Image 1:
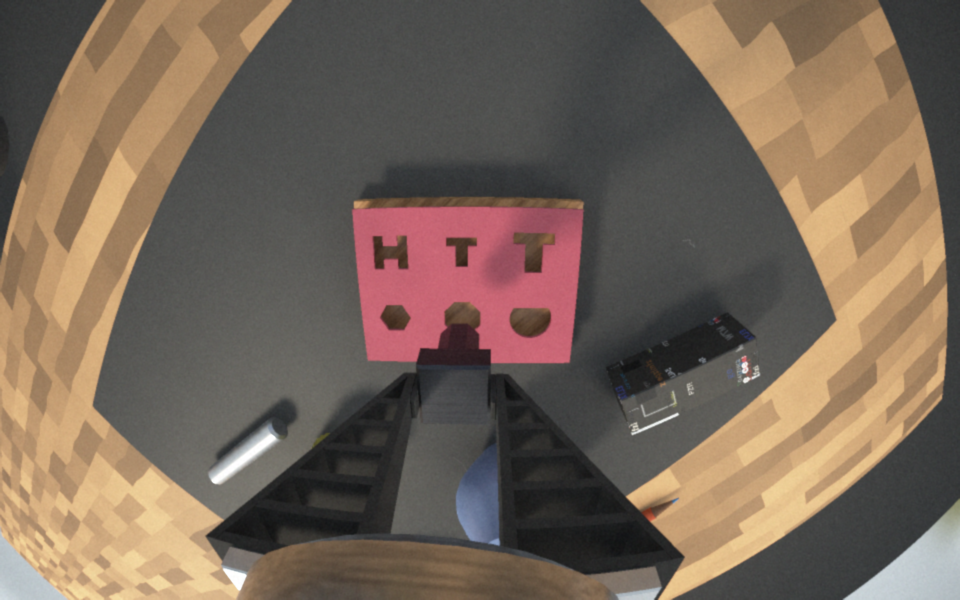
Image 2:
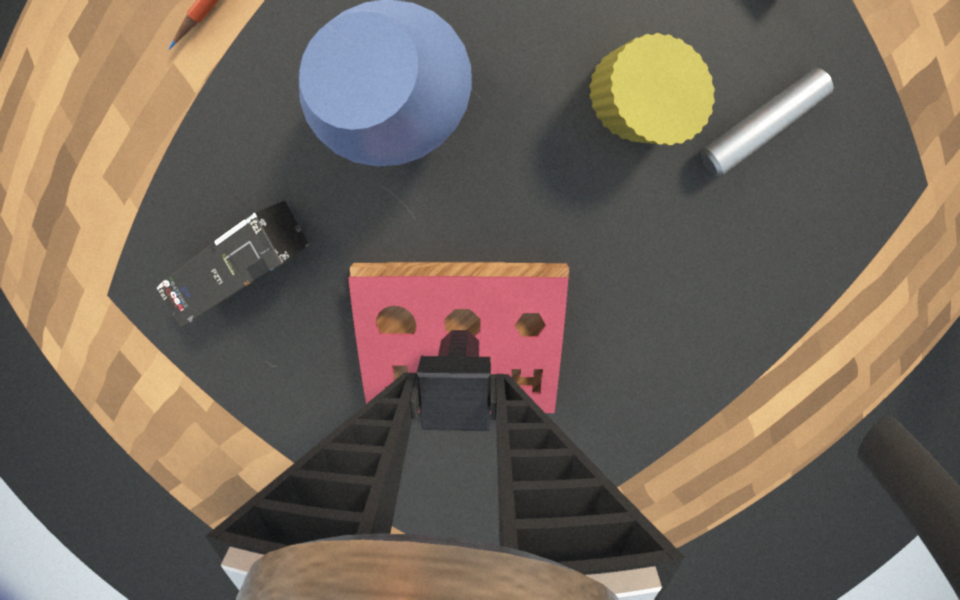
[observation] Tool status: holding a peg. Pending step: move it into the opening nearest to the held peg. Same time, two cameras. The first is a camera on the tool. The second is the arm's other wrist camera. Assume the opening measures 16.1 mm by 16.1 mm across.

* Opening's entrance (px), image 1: [462, 318]
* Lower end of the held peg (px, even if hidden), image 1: [460, 340]
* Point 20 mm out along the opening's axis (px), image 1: [459, 339]
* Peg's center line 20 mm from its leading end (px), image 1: [457, 365]
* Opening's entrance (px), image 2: [462, 325]
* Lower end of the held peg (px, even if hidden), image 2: [460, 346]
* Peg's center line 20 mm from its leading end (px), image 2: [457, 372]
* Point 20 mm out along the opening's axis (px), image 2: [460, 347]
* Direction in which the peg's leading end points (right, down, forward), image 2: [0.01, -0.39, 0.92]
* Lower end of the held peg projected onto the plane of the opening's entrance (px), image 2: [462, 324]
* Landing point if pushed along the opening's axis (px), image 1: [462, 319]
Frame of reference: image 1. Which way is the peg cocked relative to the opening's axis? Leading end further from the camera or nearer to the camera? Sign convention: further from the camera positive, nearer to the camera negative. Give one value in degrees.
-0.2
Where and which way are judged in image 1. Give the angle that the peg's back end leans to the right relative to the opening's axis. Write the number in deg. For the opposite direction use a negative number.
0.2
